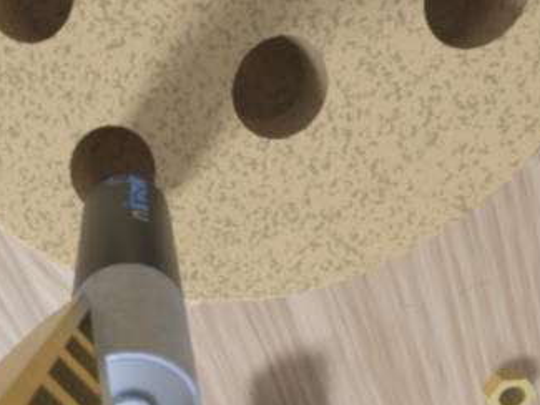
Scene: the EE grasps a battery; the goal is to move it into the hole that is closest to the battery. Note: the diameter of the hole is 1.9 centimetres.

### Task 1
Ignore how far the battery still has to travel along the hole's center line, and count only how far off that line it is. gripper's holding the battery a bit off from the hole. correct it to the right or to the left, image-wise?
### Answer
to the left
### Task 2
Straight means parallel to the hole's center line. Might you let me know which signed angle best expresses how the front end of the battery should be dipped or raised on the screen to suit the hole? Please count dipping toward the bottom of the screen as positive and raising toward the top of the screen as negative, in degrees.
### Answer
+7.2°
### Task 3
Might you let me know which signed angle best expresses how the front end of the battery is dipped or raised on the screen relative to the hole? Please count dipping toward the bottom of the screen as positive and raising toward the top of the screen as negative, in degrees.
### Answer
-7.2°
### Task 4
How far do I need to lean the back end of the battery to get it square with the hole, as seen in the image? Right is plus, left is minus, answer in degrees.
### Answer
-5.6°
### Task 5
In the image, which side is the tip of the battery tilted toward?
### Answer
Left
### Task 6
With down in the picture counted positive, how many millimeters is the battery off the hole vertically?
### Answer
6.8 mm
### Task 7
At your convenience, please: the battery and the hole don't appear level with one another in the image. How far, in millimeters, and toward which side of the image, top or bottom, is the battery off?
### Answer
Toward the bottom, 6.8 mm
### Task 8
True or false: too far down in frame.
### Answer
True
